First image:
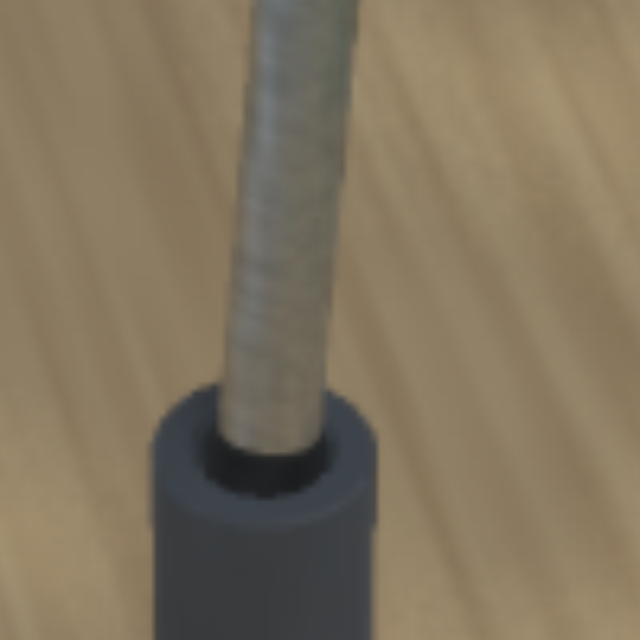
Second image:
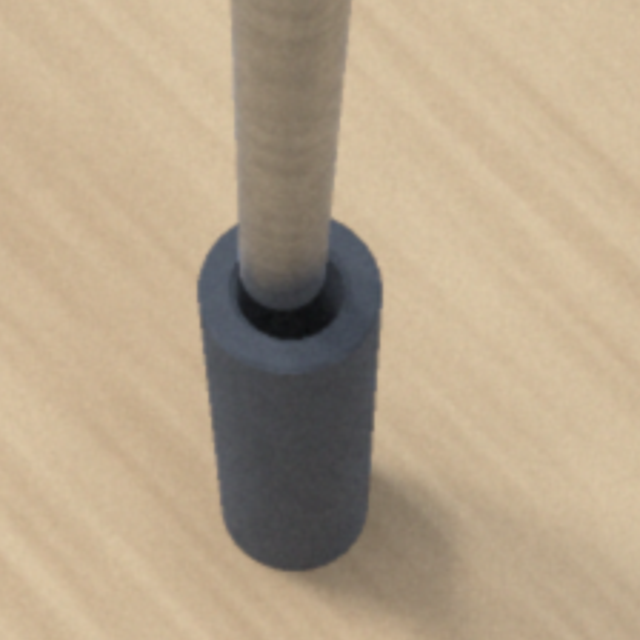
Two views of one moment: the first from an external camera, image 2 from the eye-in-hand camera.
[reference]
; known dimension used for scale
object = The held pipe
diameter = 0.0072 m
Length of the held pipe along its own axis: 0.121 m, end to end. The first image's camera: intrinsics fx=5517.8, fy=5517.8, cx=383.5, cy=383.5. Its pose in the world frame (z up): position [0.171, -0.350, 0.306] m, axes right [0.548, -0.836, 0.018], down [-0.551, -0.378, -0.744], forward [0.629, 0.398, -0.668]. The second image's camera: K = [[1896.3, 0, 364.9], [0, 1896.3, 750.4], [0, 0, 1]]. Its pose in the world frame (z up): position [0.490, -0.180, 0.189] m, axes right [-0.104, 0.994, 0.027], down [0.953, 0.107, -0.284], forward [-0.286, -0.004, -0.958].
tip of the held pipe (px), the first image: (269, 426)
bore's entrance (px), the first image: (264, 446)
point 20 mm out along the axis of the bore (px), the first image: (265, 228)
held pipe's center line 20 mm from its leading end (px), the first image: (290, 175)
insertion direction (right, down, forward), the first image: [-0.02, 0.74, 0.67]
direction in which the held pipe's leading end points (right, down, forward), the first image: [-0.08, 0.85, 0.51]
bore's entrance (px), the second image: (290, 287)
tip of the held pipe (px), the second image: (282, 267)
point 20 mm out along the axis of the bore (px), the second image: (287, 149)
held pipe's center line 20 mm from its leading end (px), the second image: (285, 175)
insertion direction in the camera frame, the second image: [-0.03, 0.28, 0.96]
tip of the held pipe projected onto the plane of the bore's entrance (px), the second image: (283, 283)
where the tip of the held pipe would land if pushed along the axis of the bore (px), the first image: (269, 453)

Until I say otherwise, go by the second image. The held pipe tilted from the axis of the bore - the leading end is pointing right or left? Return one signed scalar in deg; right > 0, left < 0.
-1

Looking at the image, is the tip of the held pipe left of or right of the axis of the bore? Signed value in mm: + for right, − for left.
-0.6

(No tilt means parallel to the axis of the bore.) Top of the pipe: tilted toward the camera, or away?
Toward

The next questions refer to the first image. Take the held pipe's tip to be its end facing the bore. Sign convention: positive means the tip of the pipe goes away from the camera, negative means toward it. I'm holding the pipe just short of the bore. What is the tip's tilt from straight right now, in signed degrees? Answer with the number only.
-11
